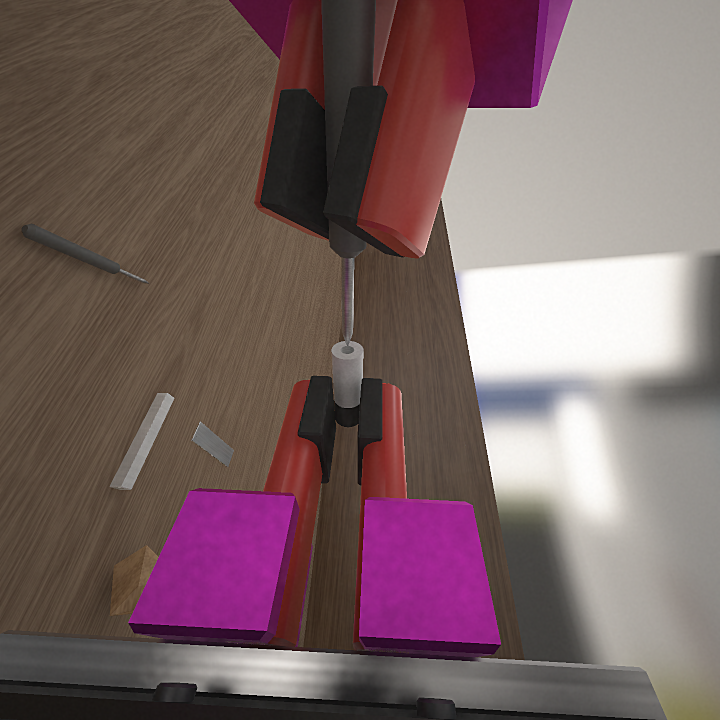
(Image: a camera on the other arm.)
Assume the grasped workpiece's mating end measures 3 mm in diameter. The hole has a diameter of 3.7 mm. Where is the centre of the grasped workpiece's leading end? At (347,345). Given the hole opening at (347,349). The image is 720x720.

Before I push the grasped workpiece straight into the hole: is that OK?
Yes. It's lined up and straight, so guide it straight in.

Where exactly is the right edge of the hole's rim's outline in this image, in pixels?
(354,349)

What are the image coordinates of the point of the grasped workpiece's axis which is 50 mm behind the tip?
(348,110)

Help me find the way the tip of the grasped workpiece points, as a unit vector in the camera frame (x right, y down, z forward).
[-0.04, 0.80, 0.60]

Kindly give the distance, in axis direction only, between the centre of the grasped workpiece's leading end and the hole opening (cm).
0.14 cm

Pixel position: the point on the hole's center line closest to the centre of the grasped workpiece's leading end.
(347,345)

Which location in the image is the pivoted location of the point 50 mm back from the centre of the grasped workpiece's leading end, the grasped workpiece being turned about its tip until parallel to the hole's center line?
(343,110)

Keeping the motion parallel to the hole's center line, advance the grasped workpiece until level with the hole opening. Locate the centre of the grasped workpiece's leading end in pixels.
(347,349)
